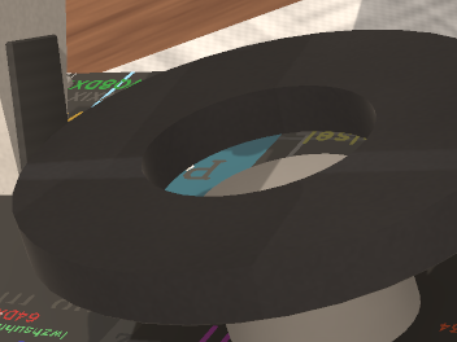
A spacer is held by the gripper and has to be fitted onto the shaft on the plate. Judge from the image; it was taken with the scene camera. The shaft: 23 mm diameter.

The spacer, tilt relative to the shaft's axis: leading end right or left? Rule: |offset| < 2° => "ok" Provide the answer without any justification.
ok
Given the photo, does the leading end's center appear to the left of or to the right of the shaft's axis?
Left
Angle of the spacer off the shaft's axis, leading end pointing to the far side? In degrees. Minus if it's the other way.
0.1
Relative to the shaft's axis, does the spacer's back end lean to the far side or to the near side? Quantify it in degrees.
Near side, 0.1°
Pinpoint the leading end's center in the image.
[270, 185]
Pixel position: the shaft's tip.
[286, 199]
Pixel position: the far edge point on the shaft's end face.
[274, 160]
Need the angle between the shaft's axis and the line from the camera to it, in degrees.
64.0°
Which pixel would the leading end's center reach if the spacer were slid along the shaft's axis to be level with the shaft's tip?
[275, 200]
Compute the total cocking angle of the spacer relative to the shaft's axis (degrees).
0.1°
